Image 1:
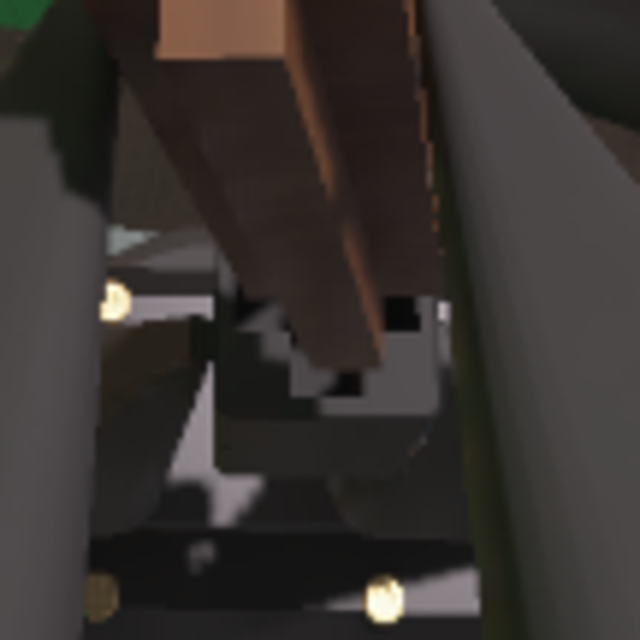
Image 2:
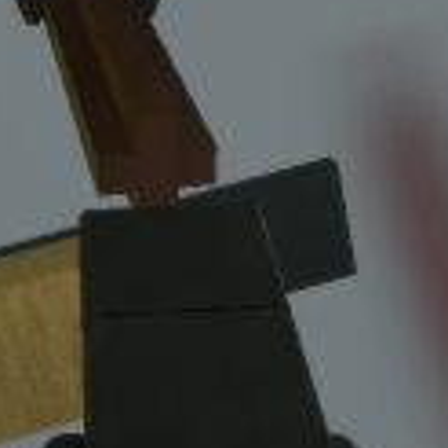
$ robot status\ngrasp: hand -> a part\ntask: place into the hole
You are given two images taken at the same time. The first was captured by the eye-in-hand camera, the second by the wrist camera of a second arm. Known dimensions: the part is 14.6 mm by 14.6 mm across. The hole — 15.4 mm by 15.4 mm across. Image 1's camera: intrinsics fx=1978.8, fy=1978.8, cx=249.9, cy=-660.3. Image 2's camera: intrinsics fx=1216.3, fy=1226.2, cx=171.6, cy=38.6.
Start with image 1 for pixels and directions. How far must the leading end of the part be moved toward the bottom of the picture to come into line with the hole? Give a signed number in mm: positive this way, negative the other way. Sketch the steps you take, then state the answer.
Tip at (345, 259), hole at (326, 293)
Gap along the axis ≈ 21.2 mm
Pushed straight in, it lands at (331, 314)
Its miss has a component of 20.8 px toward the bottom of the picture
Scale that way ≈ 13.16 px/mm
Offset = 20.8 / 13.16 = 1.6 mm
Answer: -1.6

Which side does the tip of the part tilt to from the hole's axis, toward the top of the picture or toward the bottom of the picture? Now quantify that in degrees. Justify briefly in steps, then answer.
Tip at (345, 259)
50 mm back along its center line: (283, 68)
If it were straight, that would be at (394, 62)
The difference has a component of 4.6 px toward the bottom of the picture
At about 18.99 px/mm, that's 4.6 / 18.99 = 0.2 mm
Its back end leans asin(0.2 / 50) = 0° that way
Answer: 0°

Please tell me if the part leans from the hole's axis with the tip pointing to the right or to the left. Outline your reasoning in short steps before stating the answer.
Tip at (345, 259)
50 mm back along its center line: (283, 68)
If it were straight, that would be at (394, 62)
The difference has a component of 111.0 px to the left
At about 18.52 px/mm, that's 111.0 / 18.52 = 6.0 mm
Its back end leans asin(6.0 / 50) = 7° that way, so its tip points to the right
Answer: right

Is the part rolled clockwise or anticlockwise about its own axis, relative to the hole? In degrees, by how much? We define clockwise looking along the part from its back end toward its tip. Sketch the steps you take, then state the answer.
Across its tip, its midline runs from (247, 261) to (443, 257)
Matched to the hole, that would run from (247, 261) to (443, 258)
So it's rolled about 0°
Answer: 0°
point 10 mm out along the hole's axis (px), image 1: (331, 268)
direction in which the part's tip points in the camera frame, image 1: [0.11, 0.58, 0.81]
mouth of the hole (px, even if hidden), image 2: (169, 282)
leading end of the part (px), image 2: (157, 171)
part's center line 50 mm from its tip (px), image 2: (95, 20)
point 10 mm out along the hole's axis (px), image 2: (161, 232)
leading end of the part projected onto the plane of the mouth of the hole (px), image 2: (173, 269)
